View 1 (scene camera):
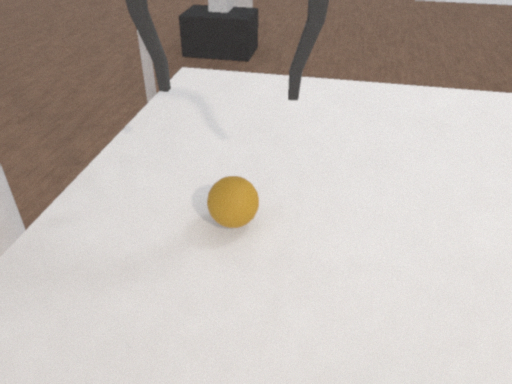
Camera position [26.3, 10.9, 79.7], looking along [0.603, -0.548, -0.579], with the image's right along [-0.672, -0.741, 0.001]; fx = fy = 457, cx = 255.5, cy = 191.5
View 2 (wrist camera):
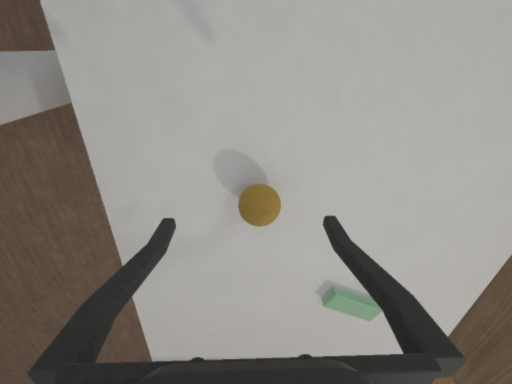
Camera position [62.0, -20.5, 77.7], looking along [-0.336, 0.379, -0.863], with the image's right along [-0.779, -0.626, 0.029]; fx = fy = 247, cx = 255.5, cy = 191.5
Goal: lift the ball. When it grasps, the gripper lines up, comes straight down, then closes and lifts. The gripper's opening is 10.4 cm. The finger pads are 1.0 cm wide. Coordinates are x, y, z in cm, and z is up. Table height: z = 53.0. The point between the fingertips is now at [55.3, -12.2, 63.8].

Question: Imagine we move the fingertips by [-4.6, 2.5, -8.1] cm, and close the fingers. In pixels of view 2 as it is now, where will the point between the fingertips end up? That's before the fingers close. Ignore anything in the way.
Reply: [268, 212]

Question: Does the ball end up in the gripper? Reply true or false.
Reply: true

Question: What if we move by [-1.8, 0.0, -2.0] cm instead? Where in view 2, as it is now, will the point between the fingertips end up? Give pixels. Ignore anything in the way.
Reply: [267, 218]

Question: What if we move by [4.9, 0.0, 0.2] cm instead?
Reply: [188, 186]

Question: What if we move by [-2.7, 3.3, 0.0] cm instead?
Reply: [251, 264]

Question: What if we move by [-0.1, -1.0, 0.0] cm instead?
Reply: [260, 214]

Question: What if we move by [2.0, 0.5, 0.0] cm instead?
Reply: [222, 213]

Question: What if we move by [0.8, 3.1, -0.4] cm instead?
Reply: [216, 239]

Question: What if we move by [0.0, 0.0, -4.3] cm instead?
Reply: [249, 191]

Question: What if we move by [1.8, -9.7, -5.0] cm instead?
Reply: [313, 78]
